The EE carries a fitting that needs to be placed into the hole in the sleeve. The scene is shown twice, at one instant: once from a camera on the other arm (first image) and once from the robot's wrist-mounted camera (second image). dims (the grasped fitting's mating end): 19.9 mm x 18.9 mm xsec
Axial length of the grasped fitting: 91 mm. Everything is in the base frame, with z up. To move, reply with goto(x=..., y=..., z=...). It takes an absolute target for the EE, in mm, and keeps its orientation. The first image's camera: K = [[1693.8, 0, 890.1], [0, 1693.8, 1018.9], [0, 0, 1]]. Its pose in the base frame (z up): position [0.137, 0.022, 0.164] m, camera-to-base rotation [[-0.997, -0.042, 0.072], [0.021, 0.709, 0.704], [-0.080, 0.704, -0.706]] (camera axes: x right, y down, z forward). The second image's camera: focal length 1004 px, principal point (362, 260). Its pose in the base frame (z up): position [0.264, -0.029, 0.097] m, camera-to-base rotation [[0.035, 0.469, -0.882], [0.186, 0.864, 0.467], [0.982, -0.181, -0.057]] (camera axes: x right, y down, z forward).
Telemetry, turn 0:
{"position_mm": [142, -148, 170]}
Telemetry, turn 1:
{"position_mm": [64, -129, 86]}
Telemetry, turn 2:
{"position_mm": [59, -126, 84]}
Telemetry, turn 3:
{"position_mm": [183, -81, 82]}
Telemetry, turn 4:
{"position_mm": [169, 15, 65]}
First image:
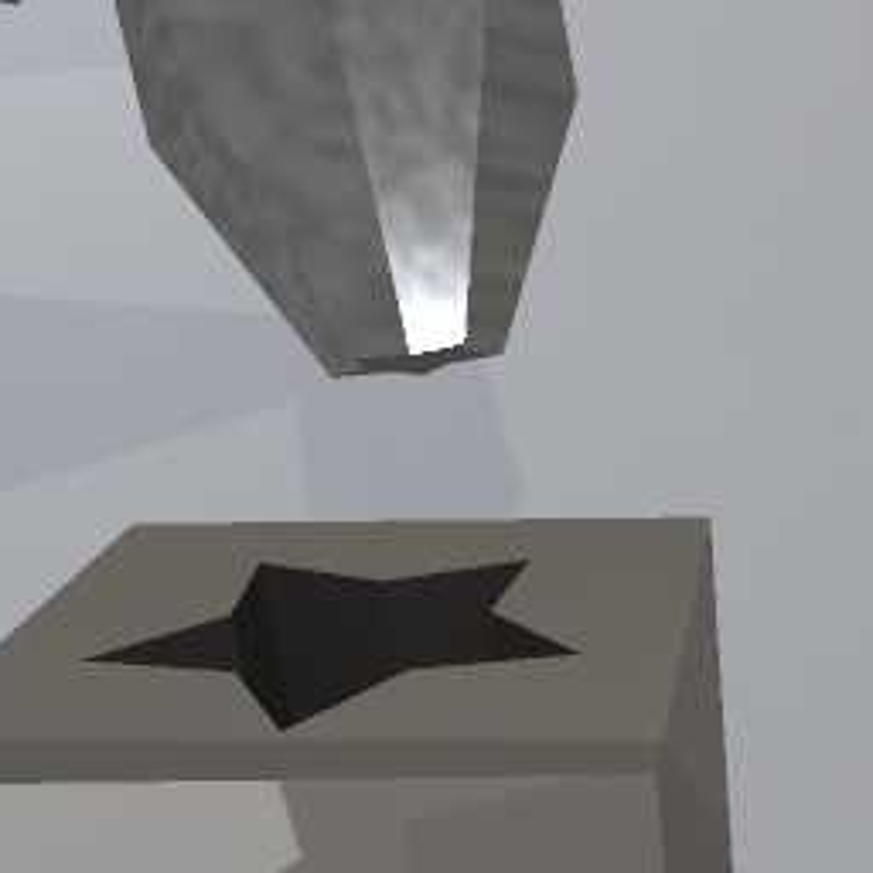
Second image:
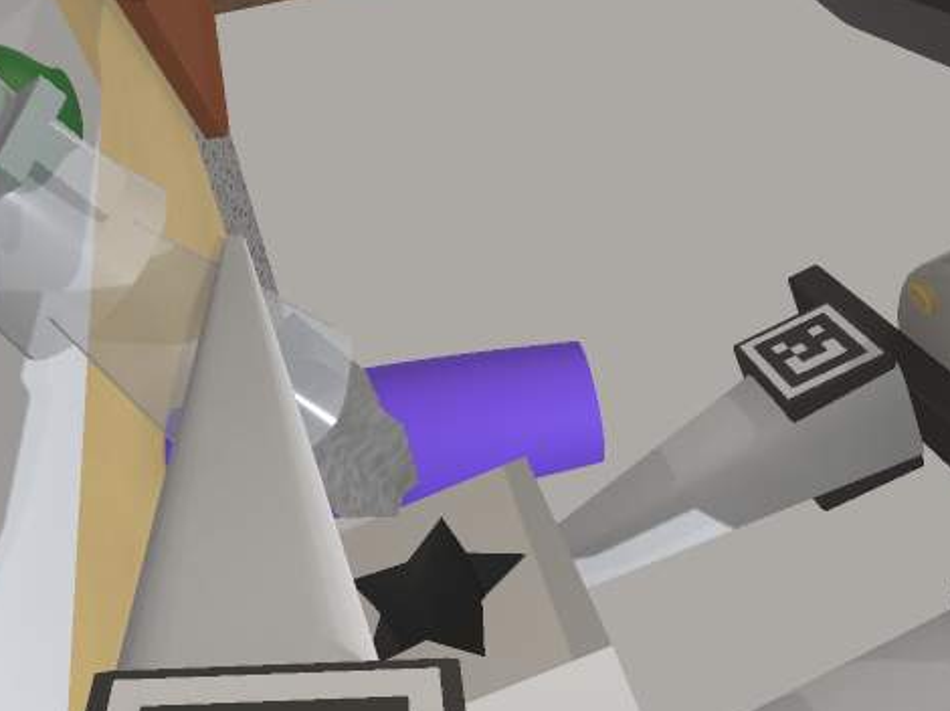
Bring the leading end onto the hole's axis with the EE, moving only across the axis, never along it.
goto(x=175, y=15, z=65)

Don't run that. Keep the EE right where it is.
goto(x=169, y=15, z=65)
